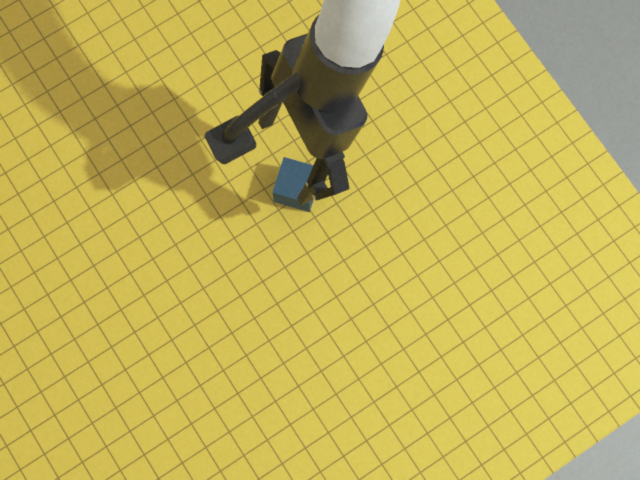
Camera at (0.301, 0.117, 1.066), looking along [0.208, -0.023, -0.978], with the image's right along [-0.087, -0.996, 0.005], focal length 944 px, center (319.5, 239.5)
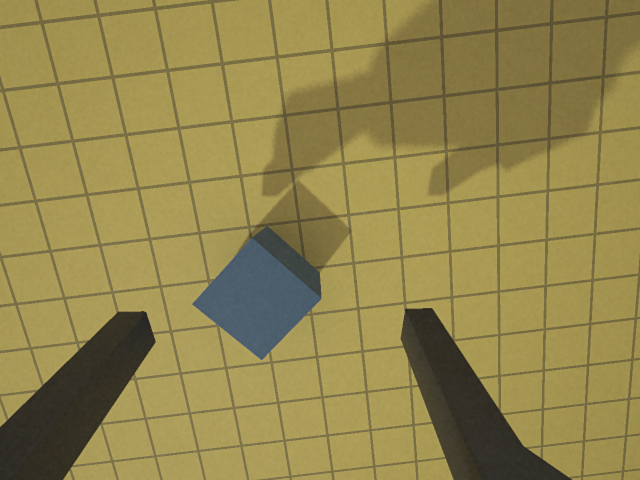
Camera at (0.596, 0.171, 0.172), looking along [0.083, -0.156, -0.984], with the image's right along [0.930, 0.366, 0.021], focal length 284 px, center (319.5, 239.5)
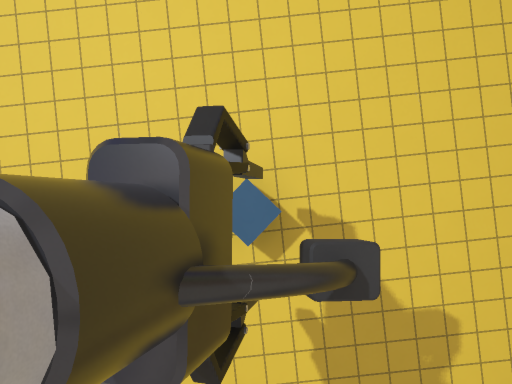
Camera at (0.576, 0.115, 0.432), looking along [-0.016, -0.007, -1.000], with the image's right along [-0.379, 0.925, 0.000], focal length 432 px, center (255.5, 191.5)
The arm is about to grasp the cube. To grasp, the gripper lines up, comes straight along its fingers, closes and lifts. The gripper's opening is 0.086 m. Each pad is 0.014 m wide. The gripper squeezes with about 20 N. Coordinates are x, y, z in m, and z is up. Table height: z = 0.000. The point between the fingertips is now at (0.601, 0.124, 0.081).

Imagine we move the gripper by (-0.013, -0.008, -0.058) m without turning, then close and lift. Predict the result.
It's held firmly, and lifts cleanly.

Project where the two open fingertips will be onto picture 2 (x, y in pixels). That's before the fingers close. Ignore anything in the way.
(184, 280) and (342, 278)

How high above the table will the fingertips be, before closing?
0.023 m
